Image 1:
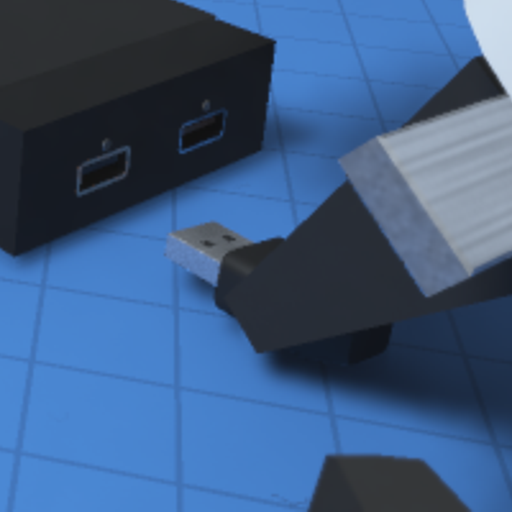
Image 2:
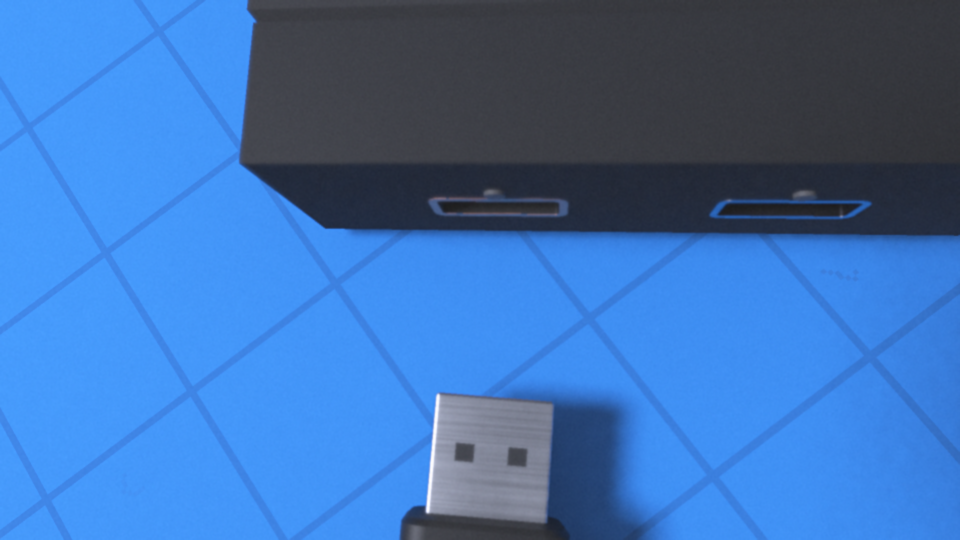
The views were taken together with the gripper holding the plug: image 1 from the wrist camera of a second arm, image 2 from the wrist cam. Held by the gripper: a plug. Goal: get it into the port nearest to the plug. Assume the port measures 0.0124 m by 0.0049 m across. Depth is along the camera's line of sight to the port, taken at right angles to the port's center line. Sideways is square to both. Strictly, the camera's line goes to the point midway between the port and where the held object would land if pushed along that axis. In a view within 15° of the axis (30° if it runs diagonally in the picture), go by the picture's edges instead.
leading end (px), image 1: (188, 238)
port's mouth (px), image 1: (103, 170)
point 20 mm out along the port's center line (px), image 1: (195, 217)
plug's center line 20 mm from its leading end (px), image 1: (289, 294)
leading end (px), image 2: (494, 397)
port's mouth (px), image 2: (498, 207)
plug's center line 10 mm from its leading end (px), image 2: (487, 496)
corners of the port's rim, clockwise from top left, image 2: (435, 200), (559, 201), (559, 214), (443, 213)
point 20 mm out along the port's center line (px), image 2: (492, 404)
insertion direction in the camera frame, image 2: [0.04, -0.98, 0.18]
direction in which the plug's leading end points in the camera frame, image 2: [0.08, -0.98, 0.18]
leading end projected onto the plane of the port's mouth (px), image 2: (500, 217)
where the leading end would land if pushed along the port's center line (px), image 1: (100, 191)
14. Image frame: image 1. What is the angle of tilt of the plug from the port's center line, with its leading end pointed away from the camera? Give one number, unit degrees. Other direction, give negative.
2.3
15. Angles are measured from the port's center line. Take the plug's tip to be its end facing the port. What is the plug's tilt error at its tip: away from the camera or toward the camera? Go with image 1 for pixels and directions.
The tip is off by 2.3° away from the camera.
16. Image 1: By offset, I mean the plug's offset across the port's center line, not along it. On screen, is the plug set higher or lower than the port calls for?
lower
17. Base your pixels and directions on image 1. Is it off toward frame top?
No
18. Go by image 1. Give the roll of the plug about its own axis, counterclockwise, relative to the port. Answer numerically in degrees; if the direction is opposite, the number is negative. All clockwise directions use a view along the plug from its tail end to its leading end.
-6.1
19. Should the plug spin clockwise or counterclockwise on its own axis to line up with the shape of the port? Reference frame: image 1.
counterclockwise
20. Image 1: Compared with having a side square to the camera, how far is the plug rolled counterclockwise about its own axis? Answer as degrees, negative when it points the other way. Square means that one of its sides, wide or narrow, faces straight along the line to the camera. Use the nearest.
28.7
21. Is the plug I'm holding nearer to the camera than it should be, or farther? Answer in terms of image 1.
It's farther than it should be.
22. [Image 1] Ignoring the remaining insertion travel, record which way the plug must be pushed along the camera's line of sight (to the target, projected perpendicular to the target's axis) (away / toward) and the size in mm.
Toward, 2.2 mm
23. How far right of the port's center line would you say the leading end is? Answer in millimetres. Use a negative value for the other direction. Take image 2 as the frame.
0.2
